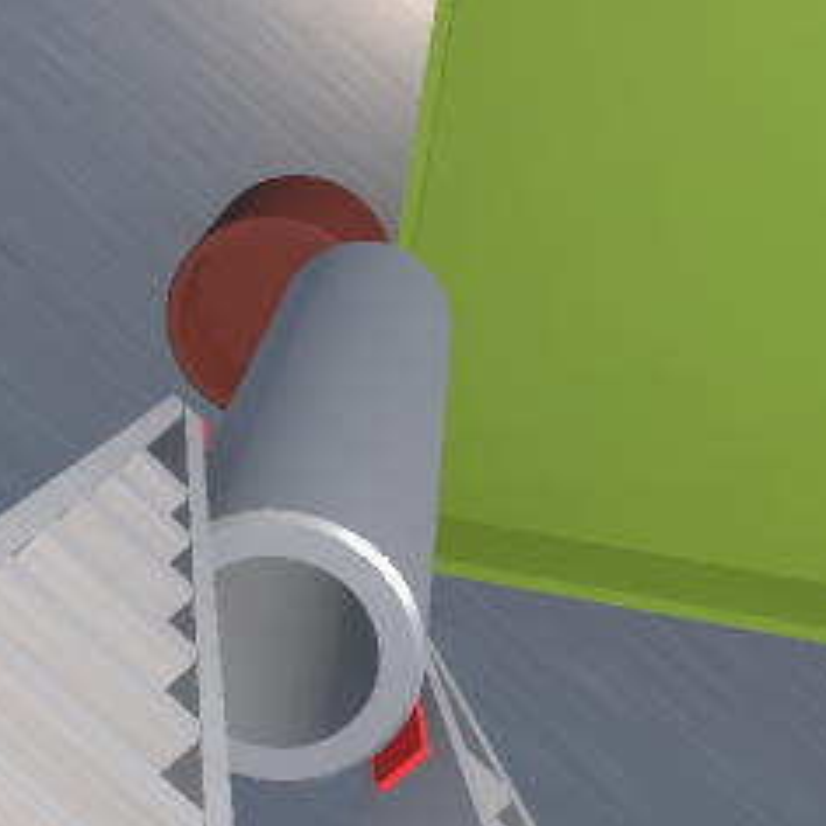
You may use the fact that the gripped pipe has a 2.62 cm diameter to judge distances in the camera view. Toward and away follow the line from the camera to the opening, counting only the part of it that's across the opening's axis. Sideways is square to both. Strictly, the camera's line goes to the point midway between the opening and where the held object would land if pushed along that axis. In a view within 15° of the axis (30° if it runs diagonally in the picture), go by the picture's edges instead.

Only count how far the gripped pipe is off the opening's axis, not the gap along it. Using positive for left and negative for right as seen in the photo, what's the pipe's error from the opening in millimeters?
-14 mm
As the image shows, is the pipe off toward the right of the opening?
Yes
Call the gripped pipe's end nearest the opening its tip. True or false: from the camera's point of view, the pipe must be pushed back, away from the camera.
True
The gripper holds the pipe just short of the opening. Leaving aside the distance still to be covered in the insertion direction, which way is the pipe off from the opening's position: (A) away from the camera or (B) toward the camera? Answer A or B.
B
